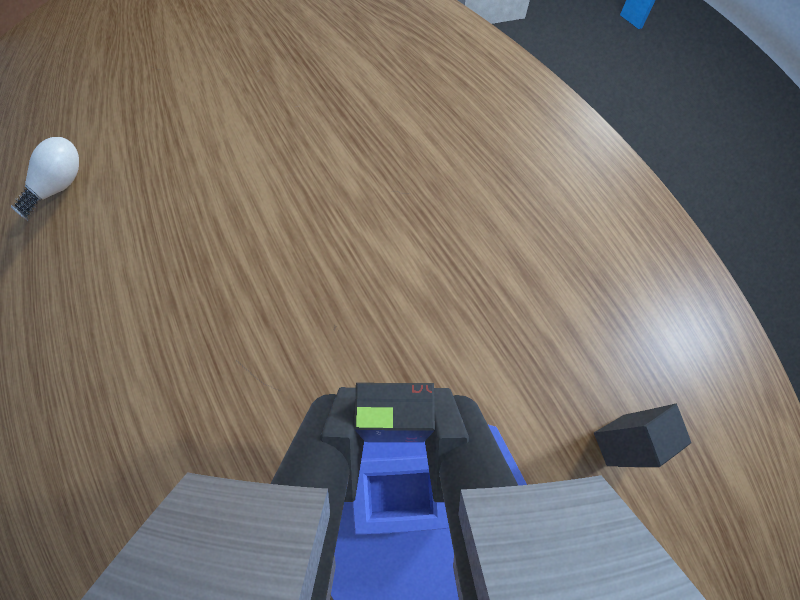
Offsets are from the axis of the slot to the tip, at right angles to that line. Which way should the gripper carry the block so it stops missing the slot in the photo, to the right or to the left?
It should carry it to the right.

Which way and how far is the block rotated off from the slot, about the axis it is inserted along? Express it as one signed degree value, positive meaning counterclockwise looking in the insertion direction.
-4°

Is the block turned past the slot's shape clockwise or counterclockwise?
clockwise

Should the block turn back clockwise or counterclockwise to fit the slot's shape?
counterclockwise

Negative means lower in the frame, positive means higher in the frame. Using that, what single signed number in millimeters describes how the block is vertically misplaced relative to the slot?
+22.9 mm

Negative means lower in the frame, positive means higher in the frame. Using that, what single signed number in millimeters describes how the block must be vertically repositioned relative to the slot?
-22.9 mm

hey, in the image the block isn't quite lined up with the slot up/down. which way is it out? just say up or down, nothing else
up

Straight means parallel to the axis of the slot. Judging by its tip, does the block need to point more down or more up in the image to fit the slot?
up
